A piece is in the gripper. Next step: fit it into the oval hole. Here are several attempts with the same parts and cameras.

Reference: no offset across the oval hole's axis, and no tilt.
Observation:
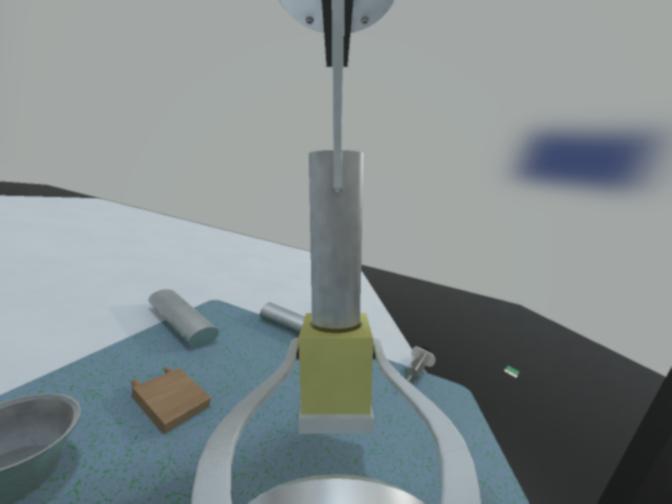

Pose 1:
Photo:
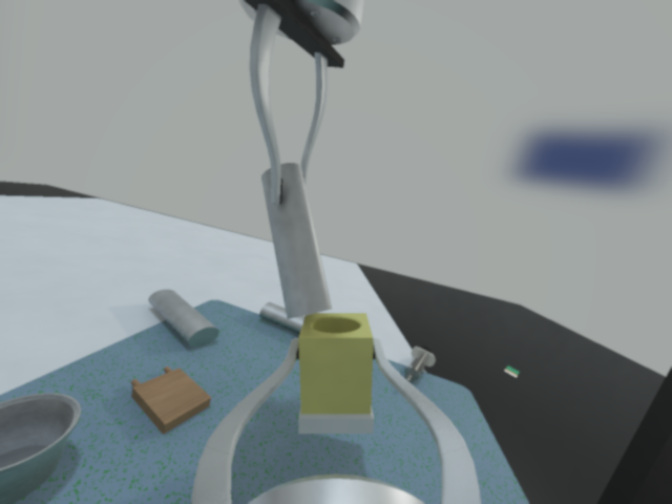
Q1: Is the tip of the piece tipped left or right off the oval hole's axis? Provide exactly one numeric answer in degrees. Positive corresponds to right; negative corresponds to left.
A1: 12
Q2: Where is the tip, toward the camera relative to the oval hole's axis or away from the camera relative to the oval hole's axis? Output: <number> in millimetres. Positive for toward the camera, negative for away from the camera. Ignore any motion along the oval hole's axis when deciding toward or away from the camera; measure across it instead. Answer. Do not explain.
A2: -2.4
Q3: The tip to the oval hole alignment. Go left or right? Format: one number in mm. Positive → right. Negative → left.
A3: 17.6
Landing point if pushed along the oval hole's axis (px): (309, 322)

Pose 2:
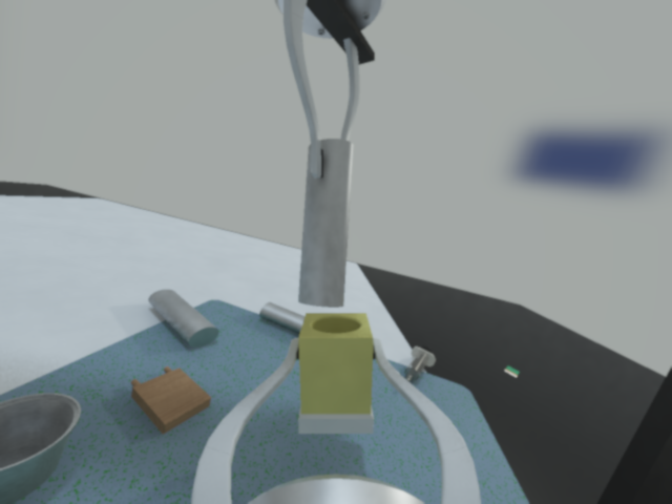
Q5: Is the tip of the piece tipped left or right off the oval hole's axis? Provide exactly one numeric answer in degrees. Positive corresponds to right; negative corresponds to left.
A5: -4
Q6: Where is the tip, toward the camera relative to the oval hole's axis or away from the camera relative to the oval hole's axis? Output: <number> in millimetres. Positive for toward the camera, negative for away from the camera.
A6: -0.5
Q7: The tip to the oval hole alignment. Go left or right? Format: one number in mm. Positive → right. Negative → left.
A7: 10.2
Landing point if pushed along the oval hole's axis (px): (320, 323)

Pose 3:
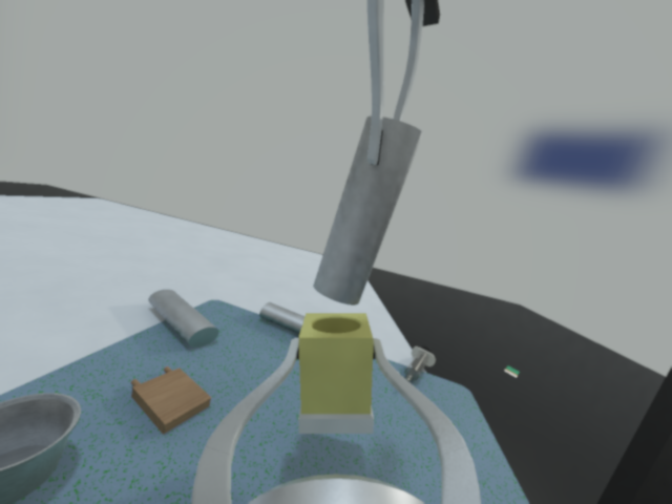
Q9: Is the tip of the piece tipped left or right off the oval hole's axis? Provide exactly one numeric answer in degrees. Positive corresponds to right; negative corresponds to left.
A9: -18
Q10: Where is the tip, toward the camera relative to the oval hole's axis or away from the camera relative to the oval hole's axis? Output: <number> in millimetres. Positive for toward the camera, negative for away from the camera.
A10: -0.1
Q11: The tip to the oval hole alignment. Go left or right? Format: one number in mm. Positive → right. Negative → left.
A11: 0.0
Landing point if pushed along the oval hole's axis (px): (336, 323)

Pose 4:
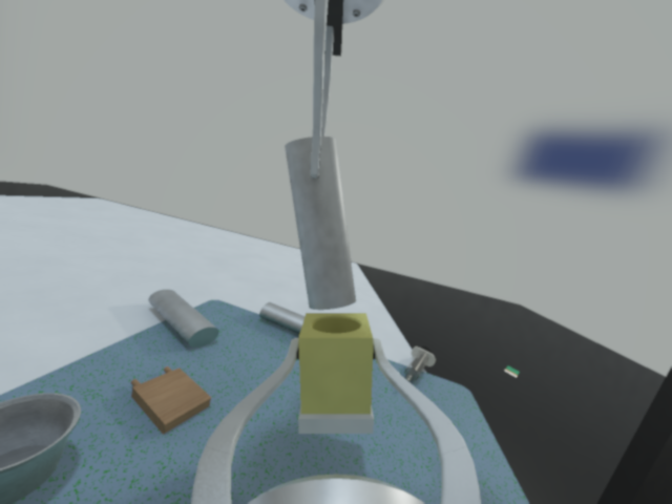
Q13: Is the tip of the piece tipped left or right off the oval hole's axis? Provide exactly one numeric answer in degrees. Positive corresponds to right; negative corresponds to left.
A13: 8
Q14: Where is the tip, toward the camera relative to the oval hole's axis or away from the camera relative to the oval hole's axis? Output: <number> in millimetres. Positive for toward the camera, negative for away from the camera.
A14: -4.5
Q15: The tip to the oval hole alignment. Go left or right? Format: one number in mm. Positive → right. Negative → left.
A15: 2.3
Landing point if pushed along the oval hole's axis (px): (332, 320)

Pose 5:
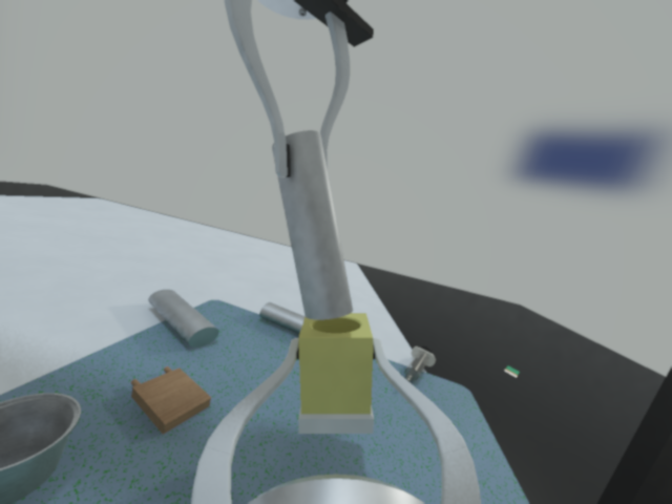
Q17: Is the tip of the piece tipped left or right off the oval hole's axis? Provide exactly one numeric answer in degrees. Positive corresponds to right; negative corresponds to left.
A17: 11
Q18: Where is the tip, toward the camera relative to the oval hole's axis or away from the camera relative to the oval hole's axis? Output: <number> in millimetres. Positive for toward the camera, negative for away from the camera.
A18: 10.6
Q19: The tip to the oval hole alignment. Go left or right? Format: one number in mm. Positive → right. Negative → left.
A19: 4.8
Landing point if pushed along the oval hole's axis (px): (328, 331)

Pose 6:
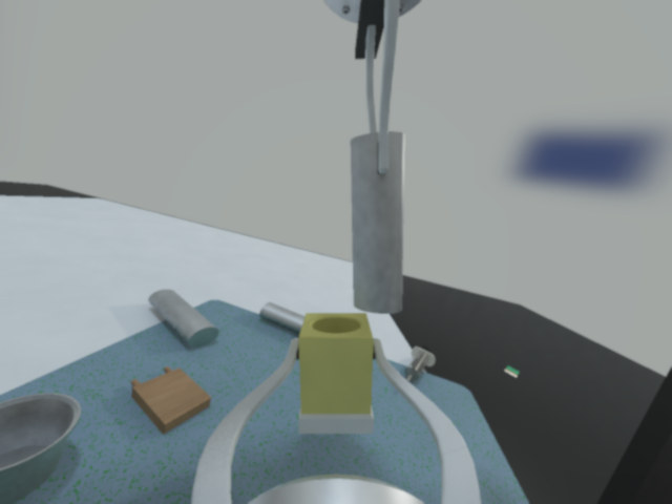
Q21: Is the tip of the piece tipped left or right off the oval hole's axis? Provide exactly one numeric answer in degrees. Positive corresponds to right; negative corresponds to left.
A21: 2
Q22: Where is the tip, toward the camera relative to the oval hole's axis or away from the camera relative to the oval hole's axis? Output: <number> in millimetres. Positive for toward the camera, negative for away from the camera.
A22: -2.9
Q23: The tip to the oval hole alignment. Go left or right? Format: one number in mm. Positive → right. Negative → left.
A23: -27.0
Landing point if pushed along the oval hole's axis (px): (376, 323)

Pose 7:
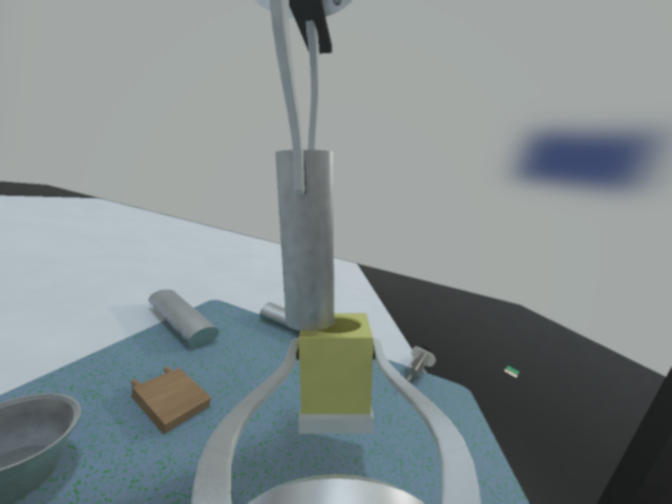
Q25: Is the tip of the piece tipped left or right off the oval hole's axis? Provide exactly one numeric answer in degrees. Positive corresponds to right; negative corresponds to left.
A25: 1
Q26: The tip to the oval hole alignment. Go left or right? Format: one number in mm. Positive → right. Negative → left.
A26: 17.2
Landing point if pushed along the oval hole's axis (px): (310, 324)
